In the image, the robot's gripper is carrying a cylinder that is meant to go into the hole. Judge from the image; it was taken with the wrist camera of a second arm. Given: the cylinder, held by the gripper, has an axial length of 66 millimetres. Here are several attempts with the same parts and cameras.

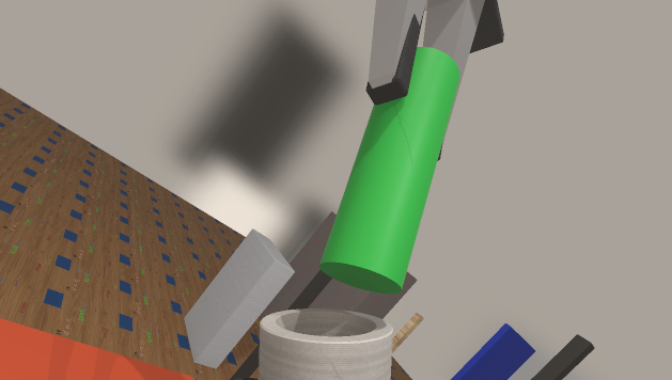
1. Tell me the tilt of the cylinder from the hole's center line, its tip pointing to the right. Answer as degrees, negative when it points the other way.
-14.9
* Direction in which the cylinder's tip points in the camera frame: [-0.33, 0.92, -0.23]

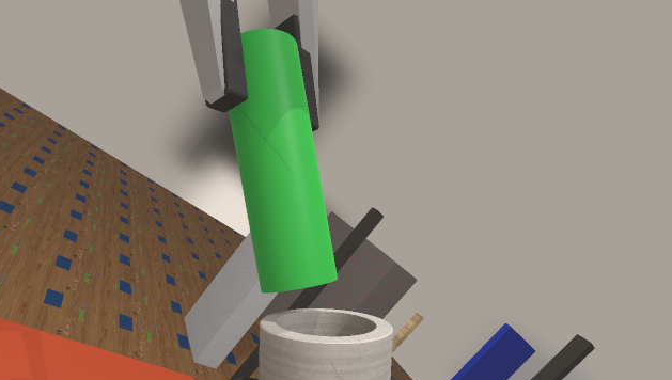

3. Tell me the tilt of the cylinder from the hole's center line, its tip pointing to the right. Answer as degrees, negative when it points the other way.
11.7
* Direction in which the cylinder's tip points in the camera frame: [0.17, 0.98, 0.03]

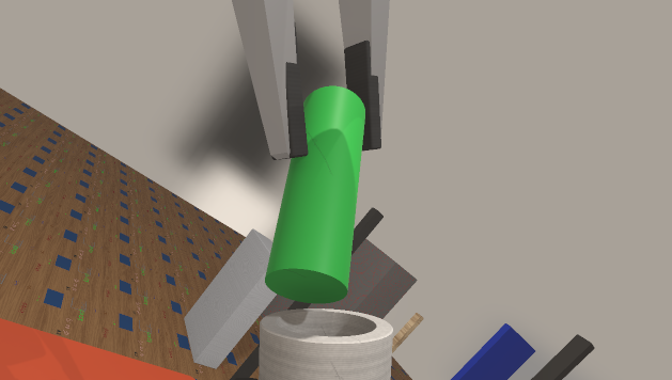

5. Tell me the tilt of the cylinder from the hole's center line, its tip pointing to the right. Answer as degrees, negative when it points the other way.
-5.8
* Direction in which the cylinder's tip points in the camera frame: [-0.16, 0.88, -0.45]

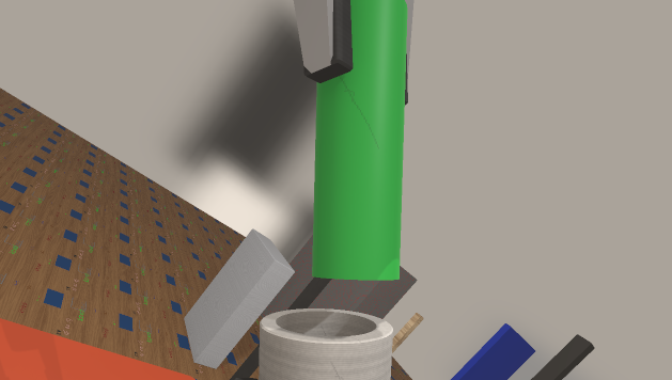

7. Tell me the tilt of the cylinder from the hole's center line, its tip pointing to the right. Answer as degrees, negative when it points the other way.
0.7
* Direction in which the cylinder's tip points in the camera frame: [-0.02, 1.00, 0.02]

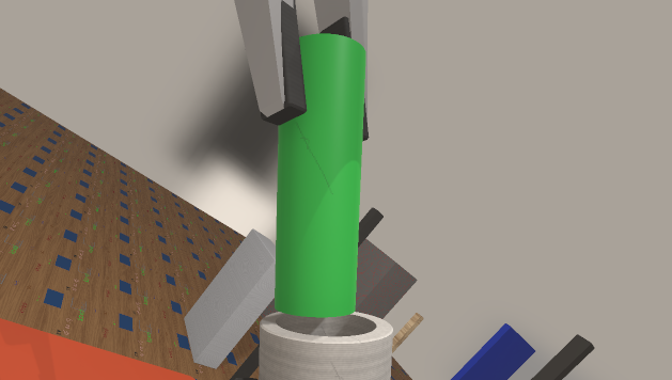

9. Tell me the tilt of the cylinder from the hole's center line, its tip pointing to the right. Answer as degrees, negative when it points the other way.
0.0
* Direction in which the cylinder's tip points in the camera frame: [-0.03, 1.00, 0.09]

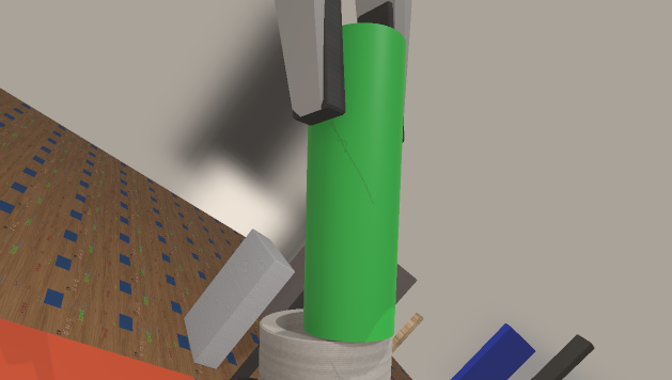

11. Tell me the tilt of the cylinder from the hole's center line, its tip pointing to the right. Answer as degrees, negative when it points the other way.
0.4
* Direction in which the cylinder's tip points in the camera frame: [-0.02, 1.00, 0.07]

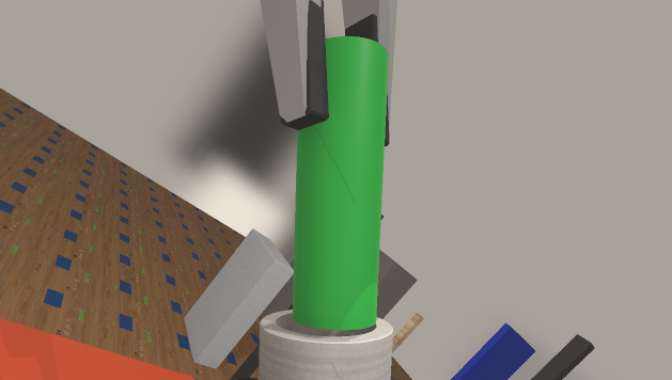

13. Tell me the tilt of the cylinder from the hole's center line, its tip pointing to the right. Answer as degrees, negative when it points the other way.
0.0
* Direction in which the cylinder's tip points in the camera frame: [-0.03, 1.00, 0.09]

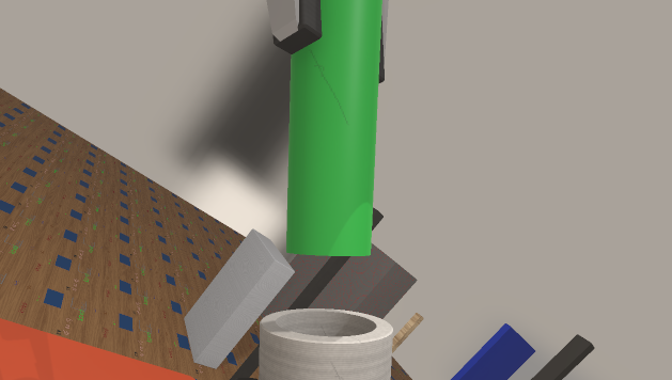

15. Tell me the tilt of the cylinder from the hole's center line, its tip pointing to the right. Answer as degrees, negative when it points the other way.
0.0
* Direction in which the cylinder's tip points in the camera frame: [-0.03, 1.00, 0.09]
